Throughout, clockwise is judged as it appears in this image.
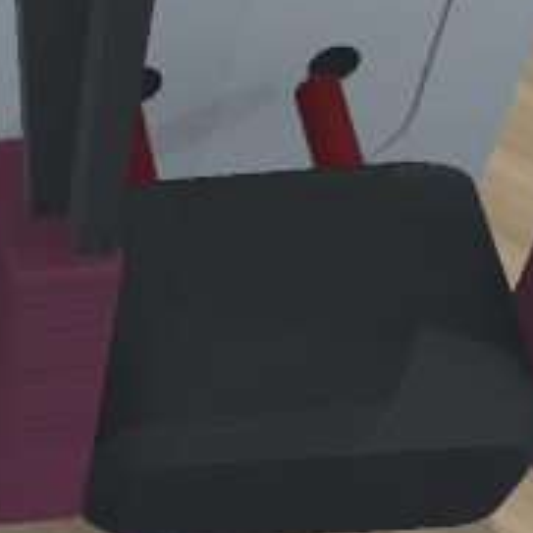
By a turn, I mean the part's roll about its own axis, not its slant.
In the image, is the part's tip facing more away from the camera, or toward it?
away
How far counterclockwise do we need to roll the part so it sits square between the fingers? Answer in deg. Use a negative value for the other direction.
0
